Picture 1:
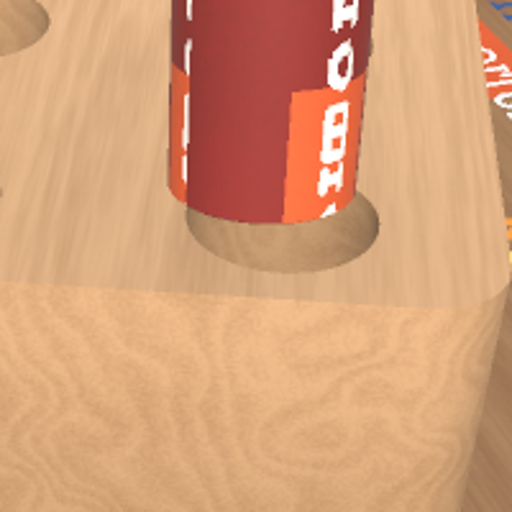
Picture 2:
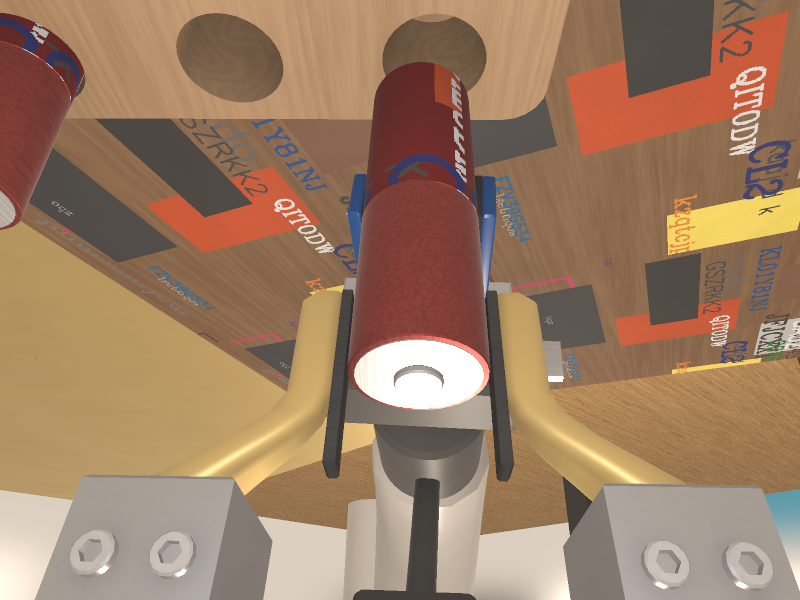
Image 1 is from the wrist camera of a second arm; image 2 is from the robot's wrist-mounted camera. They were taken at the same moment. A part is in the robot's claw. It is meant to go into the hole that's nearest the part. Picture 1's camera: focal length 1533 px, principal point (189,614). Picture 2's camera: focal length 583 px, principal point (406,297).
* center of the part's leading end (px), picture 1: (261,187)
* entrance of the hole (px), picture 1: (282,217)
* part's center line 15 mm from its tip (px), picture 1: (269,51)
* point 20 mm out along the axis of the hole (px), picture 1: (296,56)
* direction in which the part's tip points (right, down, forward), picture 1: [-0.03, 0.79, 0.62]
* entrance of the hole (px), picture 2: (434,61)
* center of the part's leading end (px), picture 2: (421,105)
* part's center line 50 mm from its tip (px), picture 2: (419,274)
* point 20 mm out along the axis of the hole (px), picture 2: (435,126)
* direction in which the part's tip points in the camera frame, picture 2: [0.02, -0.78, 0.63]
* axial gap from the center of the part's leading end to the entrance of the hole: 7.2 mm
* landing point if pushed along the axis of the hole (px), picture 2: (421,83)
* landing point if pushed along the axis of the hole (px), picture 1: (257,243)
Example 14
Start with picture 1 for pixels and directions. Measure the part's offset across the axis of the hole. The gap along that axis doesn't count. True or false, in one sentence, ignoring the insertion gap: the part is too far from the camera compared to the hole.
False, it is not too far from the camera.
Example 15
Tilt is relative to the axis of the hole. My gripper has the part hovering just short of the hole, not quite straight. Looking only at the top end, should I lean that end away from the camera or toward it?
Toward the camera.
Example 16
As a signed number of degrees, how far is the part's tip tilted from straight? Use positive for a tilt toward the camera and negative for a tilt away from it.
+8°
